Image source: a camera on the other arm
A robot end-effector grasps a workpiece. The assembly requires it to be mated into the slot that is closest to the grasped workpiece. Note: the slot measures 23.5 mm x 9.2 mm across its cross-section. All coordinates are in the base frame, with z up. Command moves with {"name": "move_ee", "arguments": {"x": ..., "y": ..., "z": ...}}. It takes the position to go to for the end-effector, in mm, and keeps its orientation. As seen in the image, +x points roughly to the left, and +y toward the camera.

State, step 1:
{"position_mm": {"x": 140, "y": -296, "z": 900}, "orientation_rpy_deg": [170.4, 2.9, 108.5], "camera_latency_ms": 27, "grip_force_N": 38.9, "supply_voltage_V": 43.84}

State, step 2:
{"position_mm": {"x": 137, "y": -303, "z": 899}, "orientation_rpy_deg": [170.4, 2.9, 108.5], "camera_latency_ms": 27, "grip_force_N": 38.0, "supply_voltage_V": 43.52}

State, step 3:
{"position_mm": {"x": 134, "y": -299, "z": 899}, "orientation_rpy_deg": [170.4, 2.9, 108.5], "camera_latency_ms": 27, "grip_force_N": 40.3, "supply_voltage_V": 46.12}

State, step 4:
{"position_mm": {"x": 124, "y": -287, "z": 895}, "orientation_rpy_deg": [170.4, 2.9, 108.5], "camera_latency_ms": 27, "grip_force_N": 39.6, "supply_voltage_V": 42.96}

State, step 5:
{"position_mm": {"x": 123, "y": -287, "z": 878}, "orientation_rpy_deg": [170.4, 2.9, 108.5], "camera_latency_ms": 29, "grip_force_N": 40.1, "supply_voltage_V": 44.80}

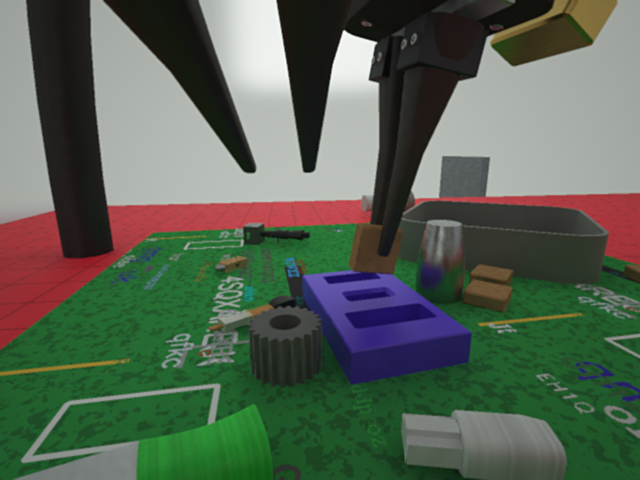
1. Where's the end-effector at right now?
{"x": 123, "y": -287, "z": 878}
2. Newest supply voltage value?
44.80 V
